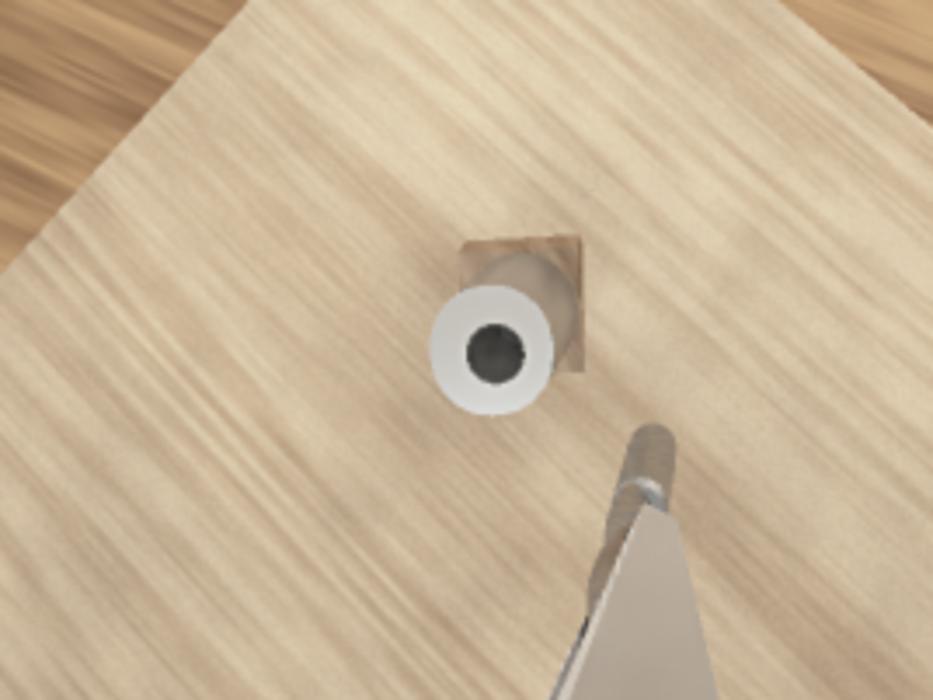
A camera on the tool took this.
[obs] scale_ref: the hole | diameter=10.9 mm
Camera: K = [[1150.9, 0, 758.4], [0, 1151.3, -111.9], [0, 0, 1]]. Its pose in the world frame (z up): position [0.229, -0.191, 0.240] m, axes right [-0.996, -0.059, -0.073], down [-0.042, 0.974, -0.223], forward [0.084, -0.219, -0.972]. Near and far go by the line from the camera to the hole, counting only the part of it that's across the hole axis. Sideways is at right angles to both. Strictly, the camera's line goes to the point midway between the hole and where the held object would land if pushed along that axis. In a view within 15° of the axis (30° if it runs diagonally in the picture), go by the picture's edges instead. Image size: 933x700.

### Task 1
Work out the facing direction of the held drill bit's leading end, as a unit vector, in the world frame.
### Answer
[0.11, -0.01, -0.99]
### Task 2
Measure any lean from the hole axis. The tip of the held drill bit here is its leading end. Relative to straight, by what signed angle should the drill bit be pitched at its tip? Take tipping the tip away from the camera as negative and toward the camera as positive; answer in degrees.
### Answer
+12°
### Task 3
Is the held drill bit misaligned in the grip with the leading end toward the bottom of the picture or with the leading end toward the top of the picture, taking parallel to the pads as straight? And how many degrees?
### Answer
12 degrees down
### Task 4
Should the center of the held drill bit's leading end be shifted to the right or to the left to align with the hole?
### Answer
left
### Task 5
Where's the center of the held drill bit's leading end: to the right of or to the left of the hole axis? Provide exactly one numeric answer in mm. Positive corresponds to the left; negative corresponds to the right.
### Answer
-32.6
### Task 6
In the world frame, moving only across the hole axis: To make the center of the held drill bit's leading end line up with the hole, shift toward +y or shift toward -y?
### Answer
-y
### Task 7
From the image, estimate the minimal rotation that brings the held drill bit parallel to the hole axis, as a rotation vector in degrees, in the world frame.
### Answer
[-11, 5, -1]
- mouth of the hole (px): (495, 354)
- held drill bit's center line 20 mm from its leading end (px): (645, 481)
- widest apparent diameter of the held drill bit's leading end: 43 px
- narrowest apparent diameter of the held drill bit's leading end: 39 px
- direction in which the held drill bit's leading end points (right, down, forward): [-0.03, 0.21, 0.98]
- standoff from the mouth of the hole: 3.2 mm
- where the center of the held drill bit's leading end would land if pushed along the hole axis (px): (655, 440)
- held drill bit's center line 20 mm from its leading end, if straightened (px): (633, 505)
